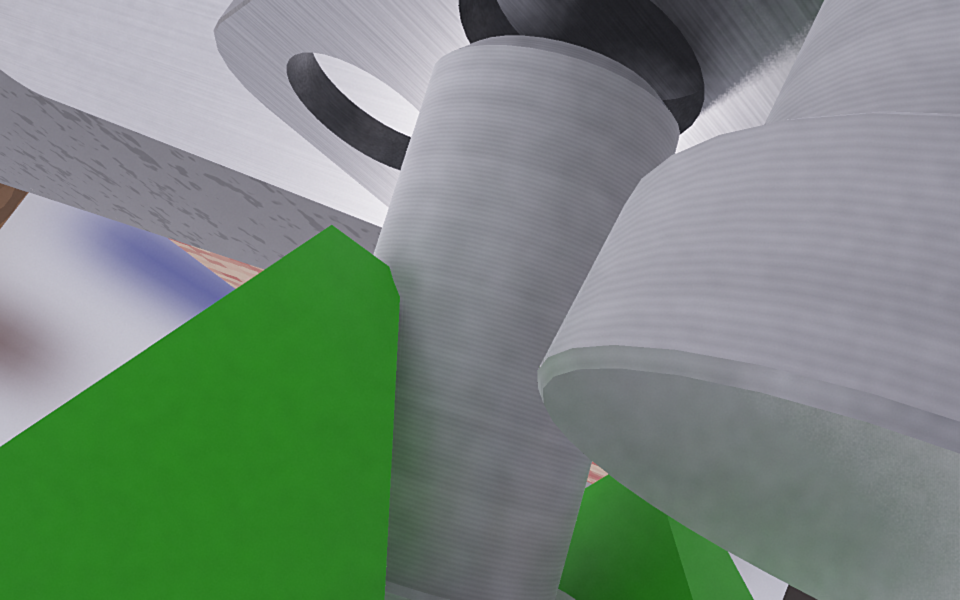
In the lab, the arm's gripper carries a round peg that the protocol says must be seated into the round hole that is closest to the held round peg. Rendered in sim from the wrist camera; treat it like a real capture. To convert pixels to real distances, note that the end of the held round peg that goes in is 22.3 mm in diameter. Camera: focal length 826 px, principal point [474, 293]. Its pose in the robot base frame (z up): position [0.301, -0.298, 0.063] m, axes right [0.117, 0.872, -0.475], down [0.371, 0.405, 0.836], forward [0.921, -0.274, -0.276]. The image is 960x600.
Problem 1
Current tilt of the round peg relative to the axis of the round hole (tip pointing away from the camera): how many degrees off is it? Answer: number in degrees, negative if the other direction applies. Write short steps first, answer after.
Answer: If it were straight, the round peg would be seen about 59° from end-on
It's seen about 67° from end-on
Its tail end leans 67 - 59 = 8° farther from the camera, so its tip points closer to the camera
Answer: -8

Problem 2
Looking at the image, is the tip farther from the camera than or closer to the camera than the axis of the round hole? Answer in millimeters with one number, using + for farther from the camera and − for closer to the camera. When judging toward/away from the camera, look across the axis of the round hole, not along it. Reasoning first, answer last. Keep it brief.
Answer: Tip at [559, 90], round hole at [576, 58]
Gap along the axis ≈ 2.5 mm
Pushed straight in, it lands at [571, 69]
Its miss has a component of 11.6 px farther from the camera
Scale that way ≈ 6.42 px/mm
Offset = 11.6 / 6.42 = 1.8 mm
Answer: 1.8

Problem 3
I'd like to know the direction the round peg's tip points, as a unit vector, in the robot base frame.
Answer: [-0.18, -0.18, -0.97]

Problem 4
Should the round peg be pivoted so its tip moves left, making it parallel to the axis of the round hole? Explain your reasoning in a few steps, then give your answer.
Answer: Tip at [559, 90]
30 mm back along its center line: [462, 419]
If it were straight, that would be at [388, 384]
The difference has a component of 83.4 px right
At about 12.38 px/mm, that's 83.4 / 12.38 = 6.7 mm
Its tail end leans asin(6.7 / 30) = 13° that way, so its tip points left
Answer: No

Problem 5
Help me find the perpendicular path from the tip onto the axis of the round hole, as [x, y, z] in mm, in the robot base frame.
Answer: [-1.8, 0.4, 0.0]

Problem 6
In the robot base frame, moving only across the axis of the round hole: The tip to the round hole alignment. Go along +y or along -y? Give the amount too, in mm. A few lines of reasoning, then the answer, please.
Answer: Move right ≈ -0.2 mm, along [0.32, 0.95, 0.00]
Move farther from the camera ≈ -1.8 mm, along [0.95, -0.32, 0.00]
y: -0.2 × 0.95 + -1.8 × -0.32 = 0.4 mm
Answer: 0.4 mm +y
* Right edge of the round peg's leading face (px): [656, 122]
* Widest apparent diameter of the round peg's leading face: 207 px
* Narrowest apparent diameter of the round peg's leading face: 85 px
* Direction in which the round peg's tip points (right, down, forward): [0.28, -0.95, 0.15]
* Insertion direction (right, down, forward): [0.47, -0.84, 0.28]
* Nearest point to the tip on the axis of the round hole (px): [563, 80]
